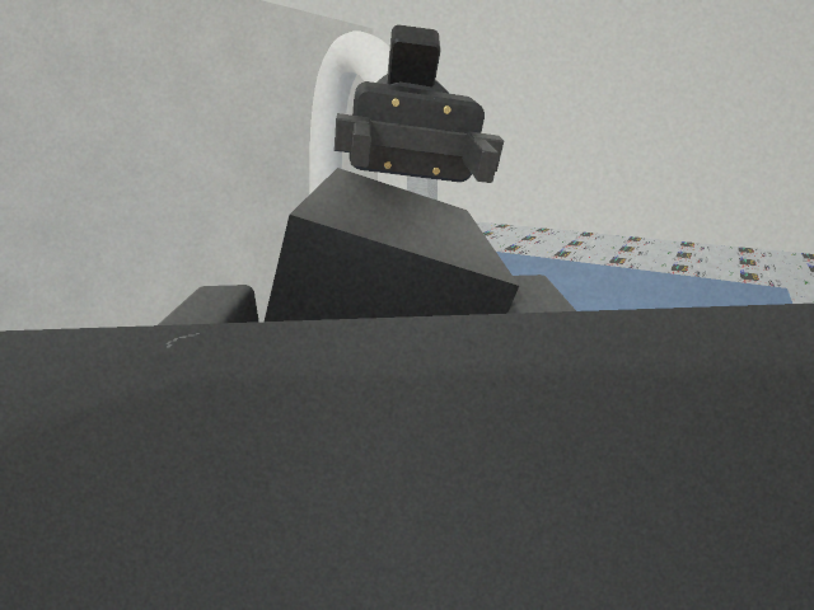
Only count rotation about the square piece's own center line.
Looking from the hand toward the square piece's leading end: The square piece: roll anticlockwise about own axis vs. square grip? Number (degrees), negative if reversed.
-20
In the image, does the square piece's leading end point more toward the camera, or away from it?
Away
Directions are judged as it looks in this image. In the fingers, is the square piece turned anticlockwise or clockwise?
Clockwise
